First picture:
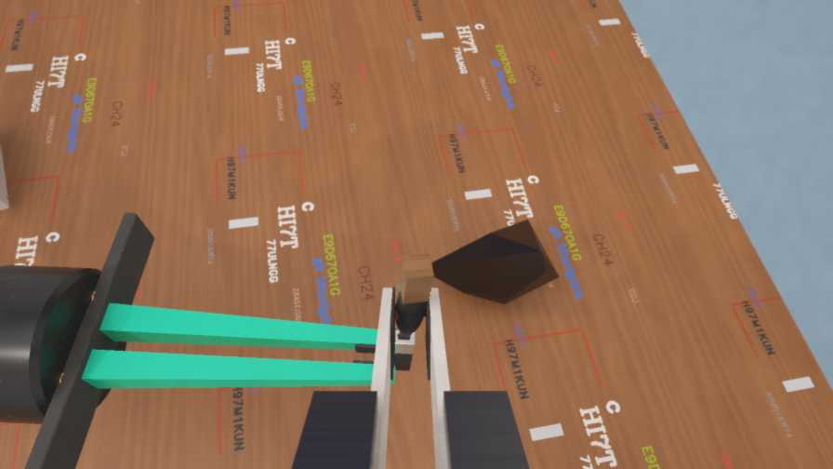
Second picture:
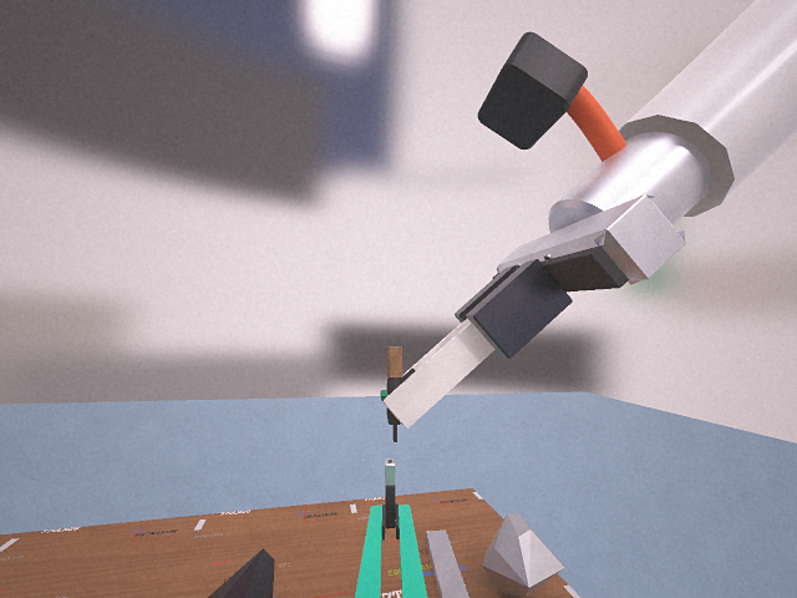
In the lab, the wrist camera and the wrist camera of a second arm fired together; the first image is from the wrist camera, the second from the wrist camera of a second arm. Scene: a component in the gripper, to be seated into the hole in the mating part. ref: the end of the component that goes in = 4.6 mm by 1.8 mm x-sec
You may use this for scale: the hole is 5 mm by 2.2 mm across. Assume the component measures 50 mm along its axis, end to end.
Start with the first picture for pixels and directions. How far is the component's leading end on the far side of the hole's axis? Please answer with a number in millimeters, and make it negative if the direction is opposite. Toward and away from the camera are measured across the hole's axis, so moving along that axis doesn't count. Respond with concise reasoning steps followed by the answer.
The first picture: tip at [405, 333], hole at [404, 336]
The second picture: tip at [395, 441], hole at [390, 461]
Let g be the gap along the axis, d the offset away from the first picture's camera, and s the offset to the right in the first picture
s ≈ 0.4 mm
In the first picture it looks 1.1 mm out along the axis: 0.36 g + 0.93 d = 1.1
In the second picture it looks 9.8 mm out along the axis: 0.93 g + 0.03 d + 0.36 s = 9.8
Solving: g = 10.5 mm, d = -2.9 mm
So: -2.9

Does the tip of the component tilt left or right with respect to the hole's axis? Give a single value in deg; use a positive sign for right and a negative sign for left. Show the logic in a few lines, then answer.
Tip at [405, 333]
50 mm back along its center line: [418, 266]
If it were straight, that would be at [416, 266]
The difference has a component of 2.5 px right
At about 3.7 px/mm, that's 2.5 / 3.7 = 0.7 mm
Its back end leans asin(0.7 / 50) = 1° that way, so its tip points left
So: -1

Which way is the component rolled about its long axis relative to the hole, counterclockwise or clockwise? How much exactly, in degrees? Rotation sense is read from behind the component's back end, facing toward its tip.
Counterclockwise, 12 deg
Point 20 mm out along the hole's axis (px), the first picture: [407, 315]
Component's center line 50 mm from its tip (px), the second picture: [394, 347]
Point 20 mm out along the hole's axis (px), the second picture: [389, 423]
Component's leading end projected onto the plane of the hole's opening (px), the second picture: [395, 461]
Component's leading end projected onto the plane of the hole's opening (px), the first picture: [404, 344]
